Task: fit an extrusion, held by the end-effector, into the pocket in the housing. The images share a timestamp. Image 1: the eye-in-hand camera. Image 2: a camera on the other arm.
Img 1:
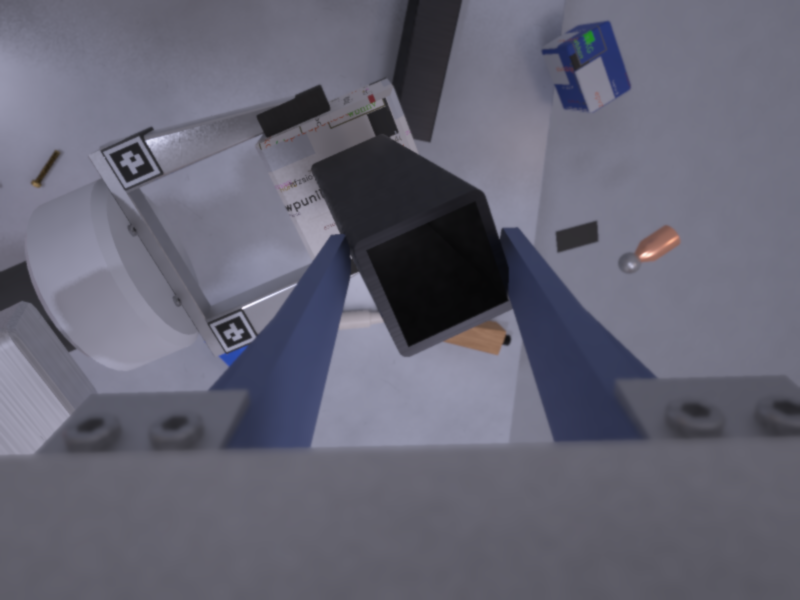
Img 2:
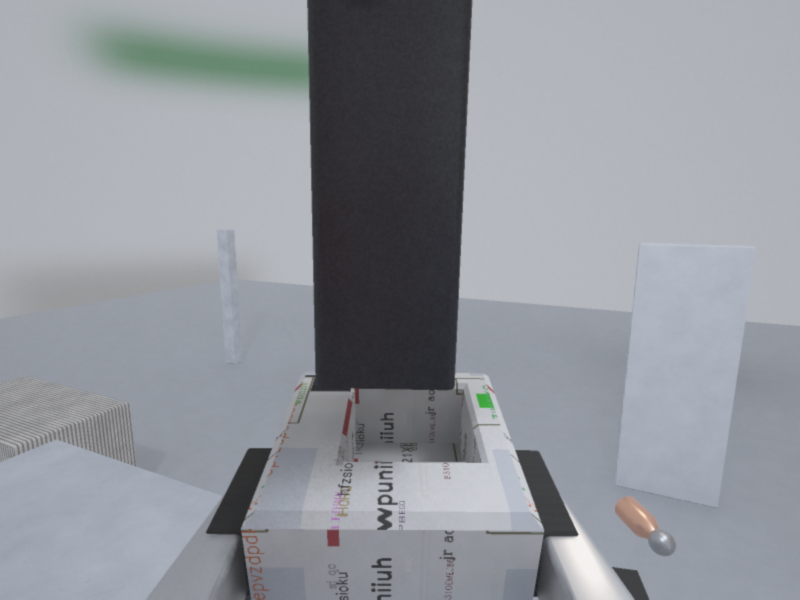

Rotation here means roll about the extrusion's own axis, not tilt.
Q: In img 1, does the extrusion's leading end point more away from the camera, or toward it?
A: away

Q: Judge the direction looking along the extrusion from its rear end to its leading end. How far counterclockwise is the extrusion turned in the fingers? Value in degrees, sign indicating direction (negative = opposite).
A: 19
